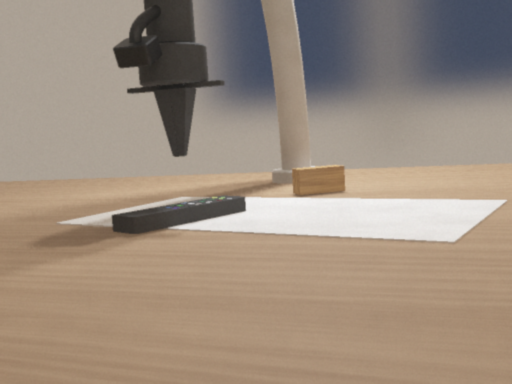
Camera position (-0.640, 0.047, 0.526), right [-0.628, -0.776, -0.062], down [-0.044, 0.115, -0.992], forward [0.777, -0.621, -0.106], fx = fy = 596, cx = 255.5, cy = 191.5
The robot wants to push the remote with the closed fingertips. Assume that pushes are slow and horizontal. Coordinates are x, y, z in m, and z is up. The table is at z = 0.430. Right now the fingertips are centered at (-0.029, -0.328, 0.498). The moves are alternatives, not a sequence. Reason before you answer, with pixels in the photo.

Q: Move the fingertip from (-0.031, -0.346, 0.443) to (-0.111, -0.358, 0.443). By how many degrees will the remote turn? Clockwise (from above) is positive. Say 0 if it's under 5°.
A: Center of mass: (183, 212)
Path: (197, 201) to (244, 203)
Looking along the push, its line passes 0.058 m left of the center of mass.
Pushing on the left turns it clockwise.
Answer: 37

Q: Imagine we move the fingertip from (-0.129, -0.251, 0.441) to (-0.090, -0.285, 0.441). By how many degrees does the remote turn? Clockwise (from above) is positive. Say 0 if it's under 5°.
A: Center of mass: (183, 212)
Path: (171, 219) to (180, 212)
Looking along the push, its line passes 0.002 m left of the center of mass.
The fingertip meets that side 49° from head-on, so it slides along it, and the force ends up left of the center of mass.
That turns it clockwise.
Answer: 13

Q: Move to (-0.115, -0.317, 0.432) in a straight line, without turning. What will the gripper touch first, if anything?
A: Path of the gripper's tip: (180, 156) to (217, 218)
Height above the table: 0.068 m to 0.002 m
After 0.085 m, a finger hits the remote at (207, 203).
Answer: The remote

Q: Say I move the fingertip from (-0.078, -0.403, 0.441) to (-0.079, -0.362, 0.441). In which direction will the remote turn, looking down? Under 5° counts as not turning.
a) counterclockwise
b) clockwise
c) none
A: Center of mass: (183, 212)
Path: (257, 198) to (230, 202)
Looking along the push, its line passes 0.001 m right of the center of mass.
That leaves almost no lever to turn it.
Answer: c

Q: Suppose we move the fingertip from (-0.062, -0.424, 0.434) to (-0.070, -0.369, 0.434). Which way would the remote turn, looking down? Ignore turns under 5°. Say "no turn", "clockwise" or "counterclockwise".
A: Center of mass: (183, 212)
Path: (262, 201) to (231, 207)
The line of the push goes through the center of mass.
That leaves almost no lever to turn it.
Answer: no turn
